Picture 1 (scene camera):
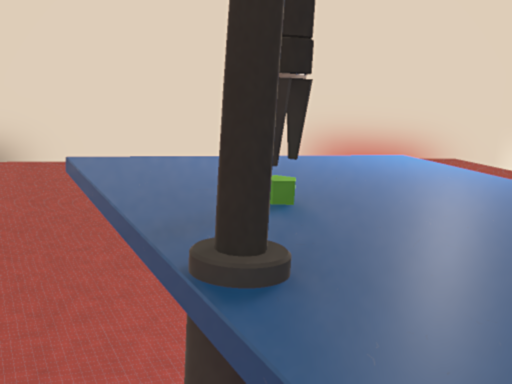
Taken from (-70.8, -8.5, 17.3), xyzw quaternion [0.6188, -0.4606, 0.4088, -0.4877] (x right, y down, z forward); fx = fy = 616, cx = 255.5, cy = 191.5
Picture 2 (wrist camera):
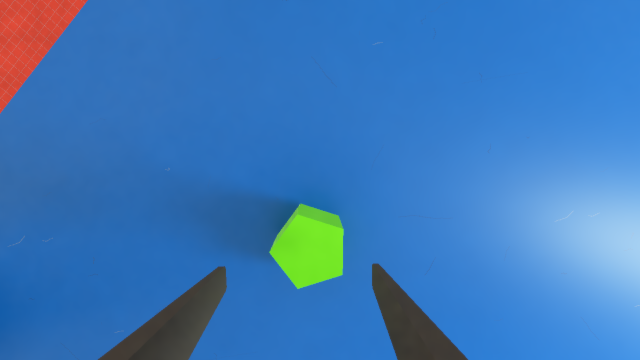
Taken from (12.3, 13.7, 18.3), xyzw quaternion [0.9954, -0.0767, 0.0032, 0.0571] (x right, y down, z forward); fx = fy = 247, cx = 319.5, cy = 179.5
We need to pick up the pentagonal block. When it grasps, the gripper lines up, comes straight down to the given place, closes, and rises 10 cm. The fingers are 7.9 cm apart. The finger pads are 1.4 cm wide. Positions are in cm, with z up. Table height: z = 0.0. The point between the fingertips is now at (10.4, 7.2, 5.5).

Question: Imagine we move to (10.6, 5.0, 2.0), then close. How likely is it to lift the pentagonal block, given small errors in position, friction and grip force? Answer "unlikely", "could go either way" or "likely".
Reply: unlikely

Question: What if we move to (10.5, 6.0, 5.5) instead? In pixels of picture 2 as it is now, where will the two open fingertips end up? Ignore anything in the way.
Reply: (233, 298) and (377, 295)

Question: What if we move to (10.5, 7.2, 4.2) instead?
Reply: (237, 265) and (370, 262)

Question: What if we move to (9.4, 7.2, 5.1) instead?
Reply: (212, 275) and (353, 273)
